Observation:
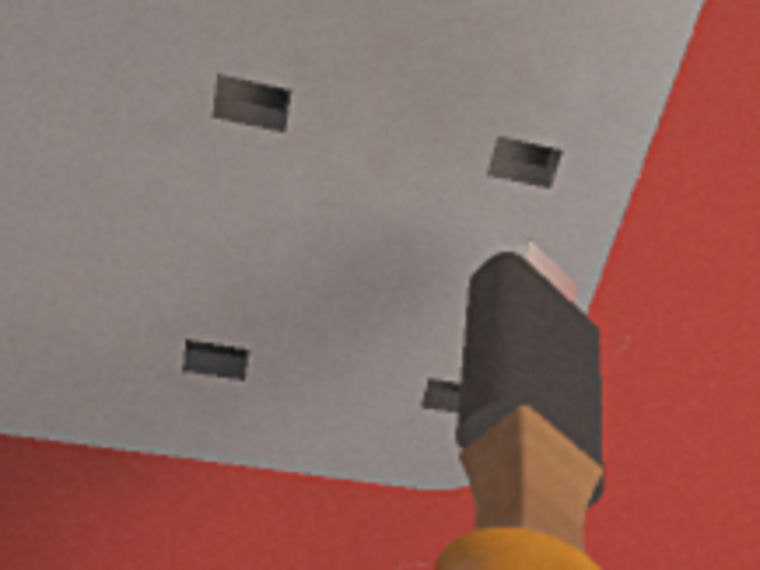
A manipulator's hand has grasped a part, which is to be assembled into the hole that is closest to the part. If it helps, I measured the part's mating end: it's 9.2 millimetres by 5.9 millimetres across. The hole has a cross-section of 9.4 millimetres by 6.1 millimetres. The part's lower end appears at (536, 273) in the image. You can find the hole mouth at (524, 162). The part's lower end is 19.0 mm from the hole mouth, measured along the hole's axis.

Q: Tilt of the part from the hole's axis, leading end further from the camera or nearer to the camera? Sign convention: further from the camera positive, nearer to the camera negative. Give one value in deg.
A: 3.9

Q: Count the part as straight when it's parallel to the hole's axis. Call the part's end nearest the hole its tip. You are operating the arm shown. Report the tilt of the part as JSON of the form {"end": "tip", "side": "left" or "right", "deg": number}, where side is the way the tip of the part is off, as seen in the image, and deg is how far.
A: {"end": "tip", "side": "right", "deg": 7.3}

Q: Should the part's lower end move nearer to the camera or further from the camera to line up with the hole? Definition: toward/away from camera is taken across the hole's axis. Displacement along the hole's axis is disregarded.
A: nearer

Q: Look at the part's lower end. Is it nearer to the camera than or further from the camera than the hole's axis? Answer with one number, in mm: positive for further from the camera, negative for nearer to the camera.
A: 4

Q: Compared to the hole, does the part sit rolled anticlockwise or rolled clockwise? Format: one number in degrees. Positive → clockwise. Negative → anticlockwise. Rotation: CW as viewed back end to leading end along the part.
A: 29.5

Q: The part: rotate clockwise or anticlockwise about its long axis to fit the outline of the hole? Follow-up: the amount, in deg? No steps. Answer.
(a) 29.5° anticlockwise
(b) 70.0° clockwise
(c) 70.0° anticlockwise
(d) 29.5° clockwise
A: a
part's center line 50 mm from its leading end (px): (528, 533)
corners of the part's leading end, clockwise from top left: (498, 265), (528, 239), (574, 282), (544, 307)
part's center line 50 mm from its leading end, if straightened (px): (591, 545)
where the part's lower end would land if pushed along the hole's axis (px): (520, 192)
